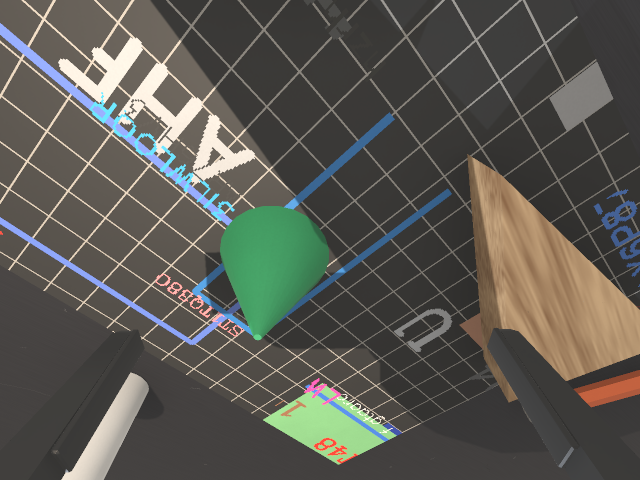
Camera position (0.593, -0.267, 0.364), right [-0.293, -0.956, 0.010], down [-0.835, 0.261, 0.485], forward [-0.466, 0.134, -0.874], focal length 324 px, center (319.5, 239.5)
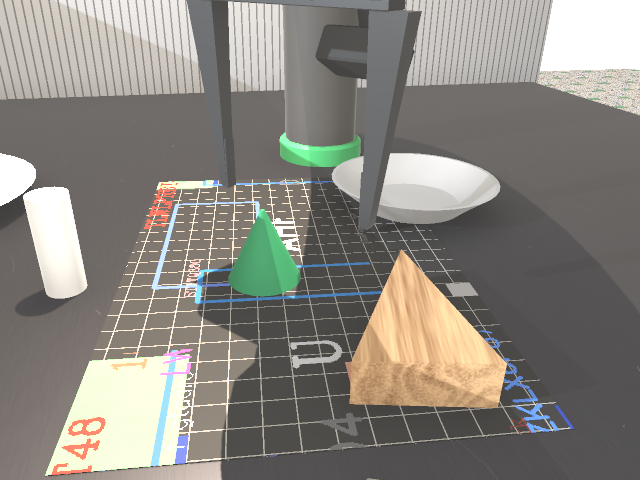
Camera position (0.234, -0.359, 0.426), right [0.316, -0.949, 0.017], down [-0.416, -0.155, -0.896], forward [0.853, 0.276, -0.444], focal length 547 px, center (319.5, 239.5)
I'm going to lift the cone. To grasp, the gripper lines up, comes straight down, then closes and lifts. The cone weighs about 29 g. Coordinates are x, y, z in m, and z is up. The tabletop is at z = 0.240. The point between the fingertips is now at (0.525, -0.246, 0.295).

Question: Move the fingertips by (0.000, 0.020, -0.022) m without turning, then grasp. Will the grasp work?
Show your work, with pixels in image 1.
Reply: Open fingertips: (121, 304) and (403, 303)
Their height above the table: 0.033 m
Way in: clear.
The fingers overlap it by 0.016 m from their tips.
Width at the pads: 0.016 m
Once gripped, the pads press on it about 25° from head-on.
Weight: about 29 g
Center of mass: (271, 272), 0.000 m horizontally from the middle of where it's gripped
The pads can hold that.
Answer: Yes

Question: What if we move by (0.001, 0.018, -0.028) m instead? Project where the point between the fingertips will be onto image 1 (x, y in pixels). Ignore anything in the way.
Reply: (270, 289)

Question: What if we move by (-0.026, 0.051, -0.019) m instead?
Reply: (214, 374)

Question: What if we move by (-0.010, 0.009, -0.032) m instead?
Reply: (302, 298)

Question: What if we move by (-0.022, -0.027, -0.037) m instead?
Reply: (394, 294)

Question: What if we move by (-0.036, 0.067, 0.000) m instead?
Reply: (173, 445)

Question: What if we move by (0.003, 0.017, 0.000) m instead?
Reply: (257, 343)

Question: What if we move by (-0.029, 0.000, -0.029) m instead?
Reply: (337, 334)

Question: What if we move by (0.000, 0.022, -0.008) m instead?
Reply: (252, 334)
